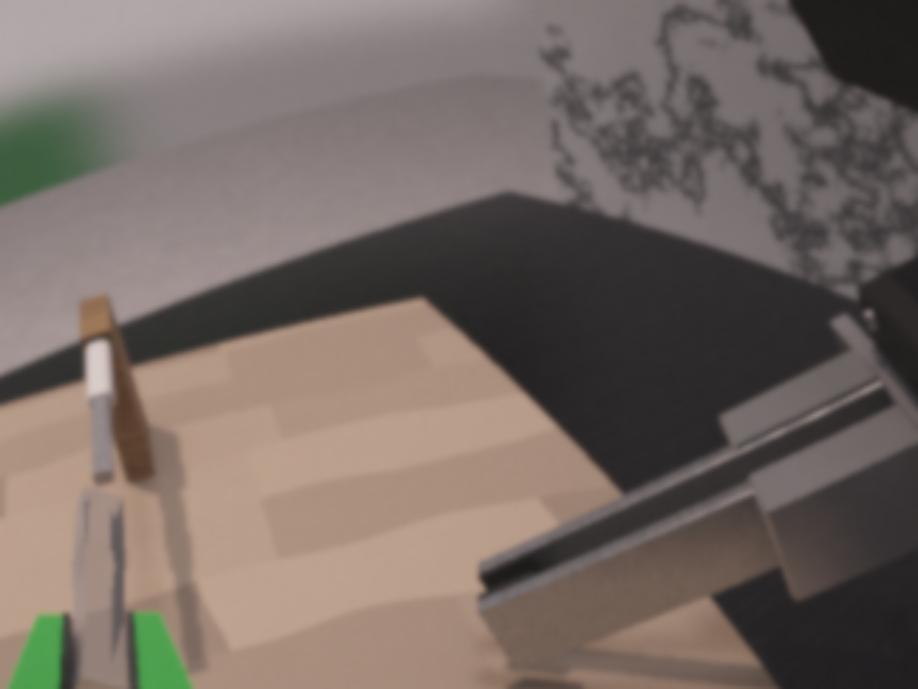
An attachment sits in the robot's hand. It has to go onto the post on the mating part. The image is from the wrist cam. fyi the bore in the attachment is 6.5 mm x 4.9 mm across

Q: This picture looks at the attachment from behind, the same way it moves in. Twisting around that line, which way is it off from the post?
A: Clockwise.

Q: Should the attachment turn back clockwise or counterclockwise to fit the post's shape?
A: counterclockwise

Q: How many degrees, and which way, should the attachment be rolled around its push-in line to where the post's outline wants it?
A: 36° counterclockwise.

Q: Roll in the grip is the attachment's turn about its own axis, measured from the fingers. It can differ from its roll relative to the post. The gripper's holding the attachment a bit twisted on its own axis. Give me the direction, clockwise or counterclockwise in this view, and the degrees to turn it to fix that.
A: Counterclockwise, 20°

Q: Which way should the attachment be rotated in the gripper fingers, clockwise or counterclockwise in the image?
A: Counterclockwise

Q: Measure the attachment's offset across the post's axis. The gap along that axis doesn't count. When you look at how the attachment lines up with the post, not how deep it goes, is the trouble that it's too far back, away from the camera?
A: No

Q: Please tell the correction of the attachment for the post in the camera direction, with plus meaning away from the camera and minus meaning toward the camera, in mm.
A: +4 mm

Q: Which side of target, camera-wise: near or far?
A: Near.

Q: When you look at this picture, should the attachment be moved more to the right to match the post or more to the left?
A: right

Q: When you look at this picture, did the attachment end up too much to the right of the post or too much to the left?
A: left

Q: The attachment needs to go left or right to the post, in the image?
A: Right
